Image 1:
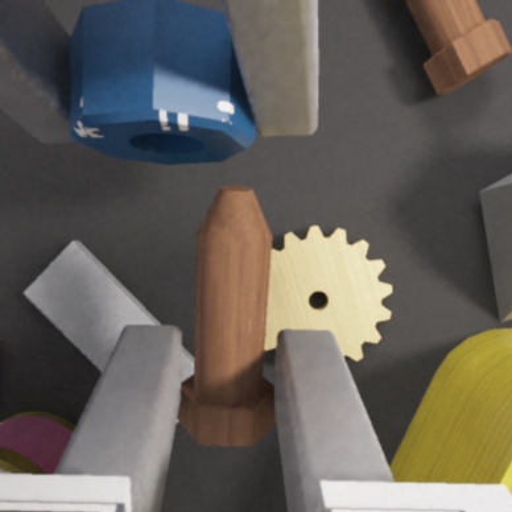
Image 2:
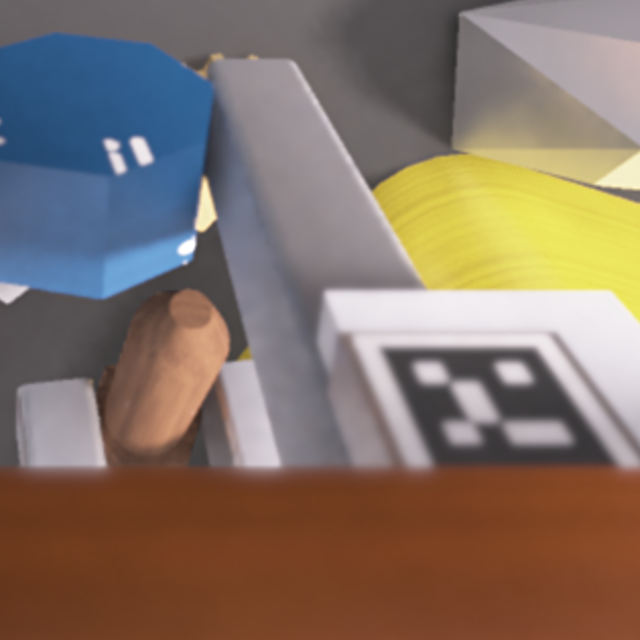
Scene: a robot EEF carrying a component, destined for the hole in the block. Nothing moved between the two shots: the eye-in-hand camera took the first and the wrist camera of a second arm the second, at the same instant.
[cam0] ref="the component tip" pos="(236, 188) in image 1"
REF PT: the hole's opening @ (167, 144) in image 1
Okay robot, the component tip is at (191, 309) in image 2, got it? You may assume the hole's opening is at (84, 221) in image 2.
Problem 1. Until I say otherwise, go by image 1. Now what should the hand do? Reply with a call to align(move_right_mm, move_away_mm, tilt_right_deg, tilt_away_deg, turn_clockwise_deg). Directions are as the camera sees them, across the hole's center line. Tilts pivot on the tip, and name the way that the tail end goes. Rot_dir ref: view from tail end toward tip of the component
align(-14.7, 11.0, 0, -21, 0)
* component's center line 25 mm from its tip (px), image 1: (231, 302)
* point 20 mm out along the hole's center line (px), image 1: (165, 236)
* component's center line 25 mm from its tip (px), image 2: (164, 371)
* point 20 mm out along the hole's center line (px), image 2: (81, 316)
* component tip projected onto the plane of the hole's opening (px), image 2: (197, 254)
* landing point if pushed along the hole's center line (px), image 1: (237, 133)
